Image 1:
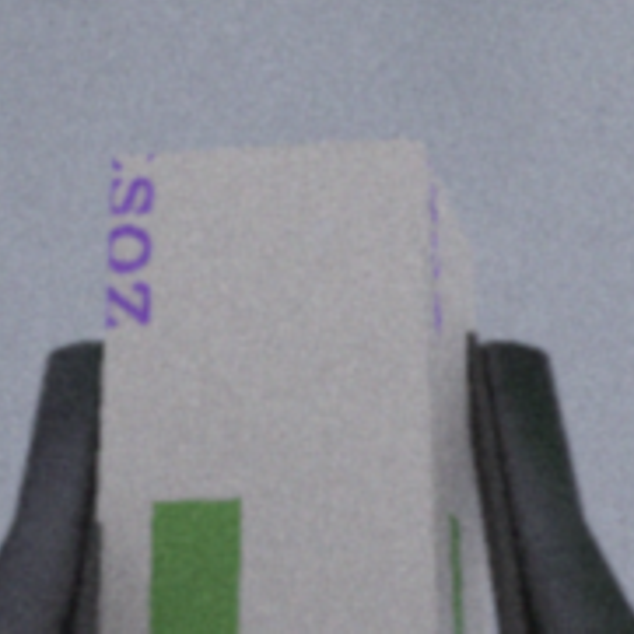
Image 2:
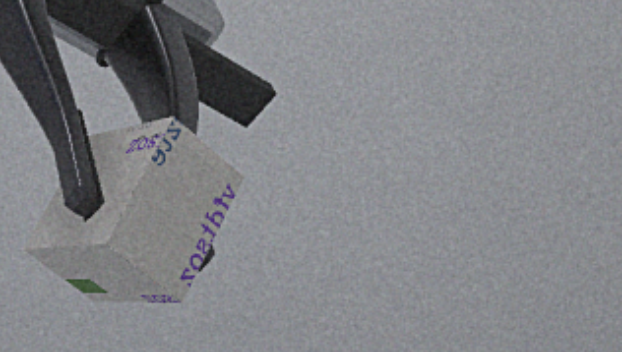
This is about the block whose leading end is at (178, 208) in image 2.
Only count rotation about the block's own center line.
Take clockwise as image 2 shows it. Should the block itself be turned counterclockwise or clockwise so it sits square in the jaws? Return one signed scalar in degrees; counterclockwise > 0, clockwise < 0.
11
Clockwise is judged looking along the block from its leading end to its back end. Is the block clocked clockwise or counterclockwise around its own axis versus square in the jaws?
clockwise
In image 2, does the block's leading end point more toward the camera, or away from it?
toward
